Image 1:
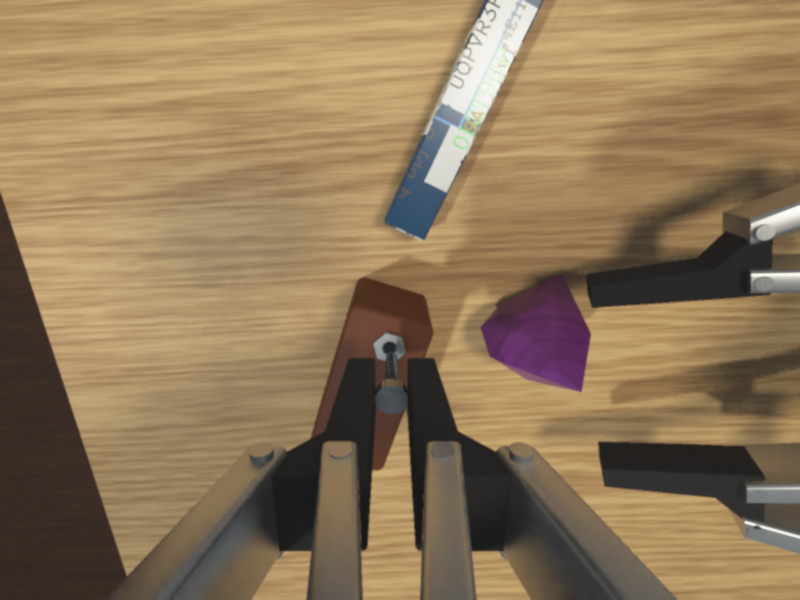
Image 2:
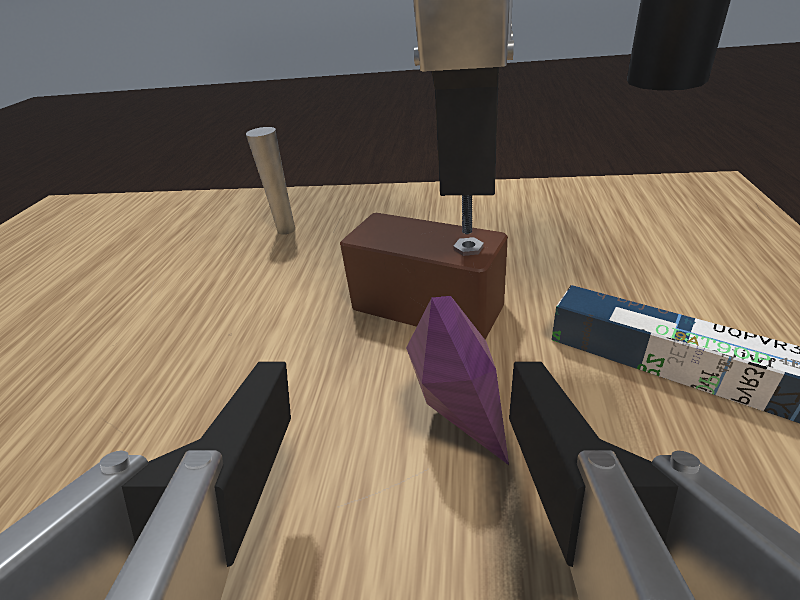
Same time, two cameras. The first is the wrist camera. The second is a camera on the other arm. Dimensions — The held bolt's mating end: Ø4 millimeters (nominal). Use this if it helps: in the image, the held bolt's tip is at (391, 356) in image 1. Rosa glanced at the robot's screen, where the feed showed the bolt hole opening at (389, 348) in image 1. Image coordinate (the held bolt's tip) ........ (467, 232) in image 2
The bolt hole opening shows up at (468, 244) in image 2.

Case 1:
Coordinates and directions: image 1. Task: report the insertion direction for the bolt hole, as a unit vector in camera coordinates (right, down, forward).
[0.00, -0.33, 0.95]
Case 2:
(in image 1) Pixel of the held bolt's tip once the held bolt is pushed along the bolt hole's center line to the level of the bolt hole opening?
(391, 349)
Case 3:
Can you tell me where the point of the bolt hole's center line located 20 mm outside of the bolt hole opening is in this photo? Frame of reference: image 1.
(389, 375)
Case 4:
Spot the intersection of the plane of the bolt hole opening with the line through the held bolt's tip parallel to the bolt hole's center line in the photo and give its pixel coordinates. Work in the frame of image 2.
(467, 245)
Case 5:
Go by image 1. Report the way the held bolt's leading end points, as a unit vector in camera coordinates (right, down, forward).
[0.00, -0.33, 0.95]
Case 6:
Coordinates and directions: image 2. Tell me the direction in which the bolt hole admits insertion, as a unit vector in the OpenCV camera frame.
[0.09, 0.80, 0.60]
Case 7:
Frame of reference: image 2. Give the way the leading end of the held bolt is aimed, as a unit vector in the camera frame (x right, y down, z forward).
[0.09, 0.80, 0.60]
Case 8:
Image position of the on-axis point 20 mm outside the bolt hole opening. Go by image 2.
(468, 197)
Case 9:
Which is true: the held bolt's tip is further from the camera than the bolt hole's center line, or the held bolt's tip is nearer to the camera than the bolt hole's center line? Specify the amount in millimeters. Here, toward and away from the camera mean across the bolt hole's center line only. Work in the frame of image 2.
Nearer, 0.6 mm
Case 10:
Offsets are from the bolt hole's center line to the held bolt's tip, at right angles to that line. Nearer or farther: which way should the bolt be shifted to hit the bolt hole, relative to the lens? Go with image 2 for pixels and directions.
Farther
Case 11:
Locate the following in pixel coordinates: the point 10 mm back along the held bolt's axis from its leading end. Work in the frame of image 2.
(467, 208)
